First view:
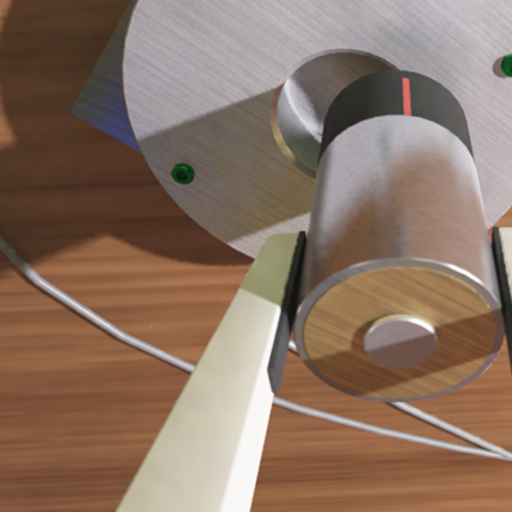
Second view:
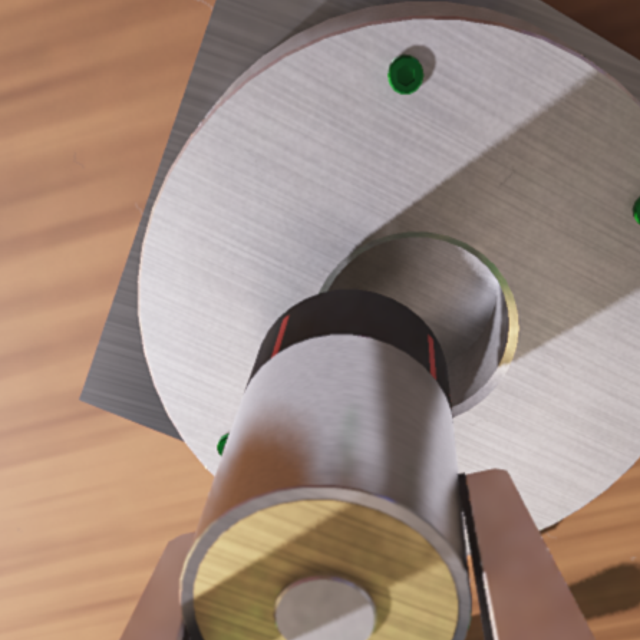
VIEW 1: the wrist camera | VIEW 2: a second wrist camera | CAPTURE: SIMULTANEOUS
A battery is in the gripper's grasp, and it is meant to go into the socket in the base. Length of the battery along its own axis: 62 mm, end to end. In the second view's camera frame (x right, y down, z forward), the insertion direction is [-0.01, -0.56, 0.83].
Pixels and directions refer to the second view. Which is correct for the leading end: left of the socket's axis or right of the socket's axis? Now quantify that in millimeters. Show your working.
Leading end at [351, 382], socket at [414, 335]
Gap along the axis ≈ 10.0 mm
Pushed straight in, it lands at [352, 356]
Its miss has a component of 62.3 px left
Scale that way ≈ 5.58 px/mm
Offset = 62.3 / 5.58 = 11.2 mm
So: left, 11.2 mm
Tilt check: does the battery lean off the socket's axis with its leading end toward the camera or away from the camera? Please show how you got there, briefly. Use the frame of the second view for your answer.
If it were straight, the battery would be seen about 27° from end-on
It's seen about 25° from end-on
Its back end leans 27 - 25 = 2° toward the camera, so its leading end points away from the camera
So: away
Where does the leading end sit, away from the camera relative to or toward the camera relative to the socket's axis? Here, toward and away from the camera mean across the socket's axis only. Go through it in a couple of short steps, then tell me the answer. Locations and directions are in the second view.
The second view: leading end at [351, 382], socket at [414, 335]
The first view: leading end at [396, 136], socket at [348, 122]
Let g be the gap along the axis, d the offset away from the second view's camera, and s the offset to the right in the second view
s ≈ -11.2 mm
In the second view it looks 6.7 mm out along the axis: 0.41 g + 0.91 d + 0.08 s = 6.7
In the first view it looks 1.2 mm out along the axis: 0.46 g - 0.89 d + 0.01 s = 1.2
Solving: g = 10.2 mm, d = 3.8 mm
So: away
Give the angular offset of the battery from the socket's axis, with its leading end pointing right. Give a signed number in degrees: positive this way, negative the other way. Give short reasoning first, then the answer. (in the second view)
Leading end at [351, 382]
50 mm back along its center line: [332, 553]
If it were straight, that would be at [344, 565]
The difference has a component of 11.2 px left
At about 8.09 px/mm, that's 11.2 / 8.09 = 1.4 mm
Its back end leans asin(1.4 / 50) = 2° that way, so its leading end points right
So: 2
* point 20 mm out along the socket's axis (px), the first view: [341, 165]
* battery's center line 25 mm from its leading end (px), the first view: [397, 201]
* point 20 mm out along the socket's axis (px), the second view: [419, 386]
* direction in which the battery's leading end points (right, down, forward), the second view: [0.01, -0.54, 0.84]
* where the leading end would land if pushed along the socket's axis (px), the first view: [396, 116]
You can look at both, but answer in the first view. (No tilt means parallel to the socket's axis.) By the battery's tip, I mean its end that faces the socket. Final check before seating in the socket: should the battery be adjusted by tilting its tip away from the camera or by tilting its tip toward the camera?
It should be adjusted by tilting its tip 2° away from the camera.
